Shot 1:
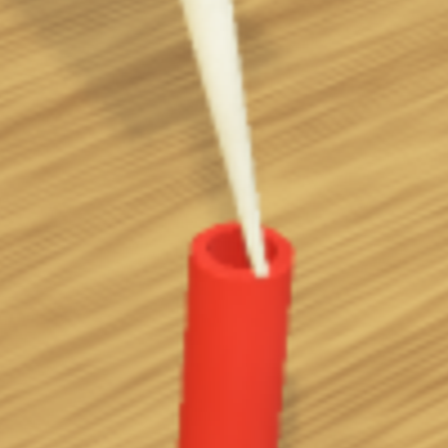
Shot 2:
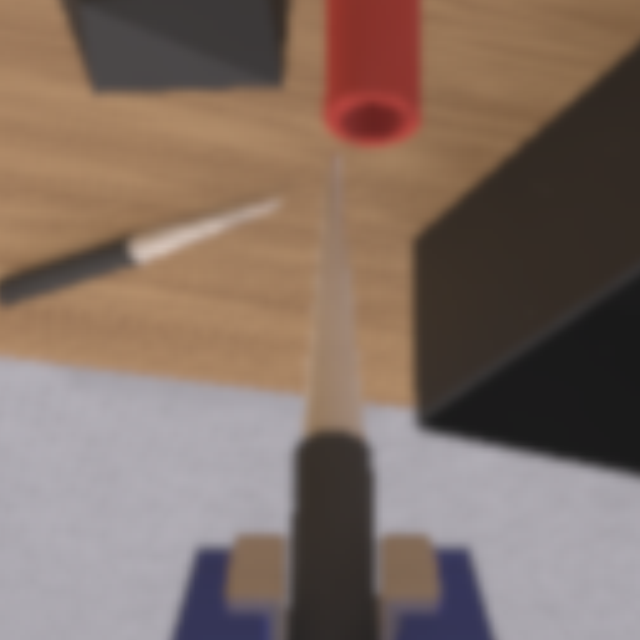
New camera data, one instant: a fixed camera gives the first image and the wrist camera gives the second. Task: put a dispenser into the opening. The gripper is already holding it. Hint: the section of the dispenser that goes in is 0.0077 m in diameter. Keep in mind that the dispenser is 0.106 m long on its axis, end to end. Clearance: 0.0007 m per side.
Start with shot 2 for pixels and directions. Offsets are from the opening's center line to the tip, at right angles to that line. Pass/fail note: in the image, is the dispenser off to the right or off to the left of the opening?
Off to the left
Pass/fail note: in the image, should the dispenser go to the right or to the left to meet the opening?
To the right
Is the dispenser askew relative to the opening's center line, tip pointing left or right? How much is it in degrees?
left, 1 degree
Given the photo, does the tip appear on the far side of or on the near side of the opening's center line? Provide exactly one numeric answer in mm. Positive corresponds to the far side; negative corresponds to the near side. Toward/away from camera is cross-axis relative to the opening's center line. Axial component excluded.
5.7
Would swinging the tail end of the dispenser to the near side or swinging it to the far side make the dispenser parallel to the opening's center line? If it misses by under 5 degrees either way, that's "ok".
far side
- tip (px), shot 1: [260, 273]
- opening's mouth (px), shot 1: [242, 249]
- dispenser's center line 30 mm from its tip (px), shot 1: [216, 49]
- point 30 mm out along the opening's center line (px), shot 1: [257, 42]
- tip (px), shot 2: [333, 154]
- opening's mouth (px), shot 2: [372, 121]
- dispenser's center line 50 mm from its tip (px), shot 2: [333, 440]
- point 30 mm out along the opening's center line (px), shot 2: [372, 323]
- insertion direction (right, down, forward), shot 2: [0.01, -0.93, 0.37]
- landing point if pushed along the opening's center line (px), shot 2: [333, 145]
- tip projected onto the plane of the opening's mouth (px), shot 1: [259, 283]
